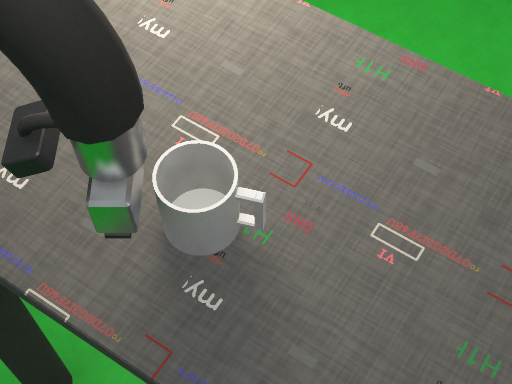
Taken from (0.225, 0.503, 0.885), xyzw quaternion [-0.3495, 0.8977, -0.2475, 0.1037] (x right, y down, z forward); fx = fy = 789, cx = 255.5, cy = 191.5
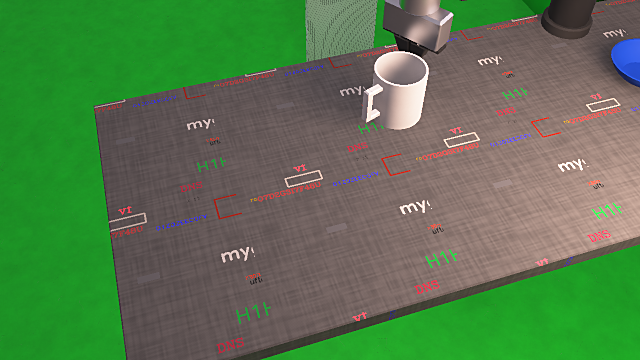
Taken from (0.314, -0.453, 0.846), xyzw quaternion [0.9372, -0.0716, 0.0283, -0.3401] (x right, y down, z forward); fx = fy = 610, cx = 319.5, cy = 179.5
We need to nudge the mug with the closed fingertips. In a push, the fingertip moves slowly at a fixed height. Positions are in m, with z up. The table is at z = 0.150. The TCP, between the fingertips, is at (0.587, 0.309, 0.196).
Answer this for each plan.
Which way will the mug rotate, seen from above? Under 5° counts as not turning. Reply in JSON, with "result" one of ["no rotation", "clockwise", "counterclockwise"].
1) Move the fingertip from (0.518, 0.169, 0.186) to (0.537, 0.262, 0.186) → {"result": "clockwise"}
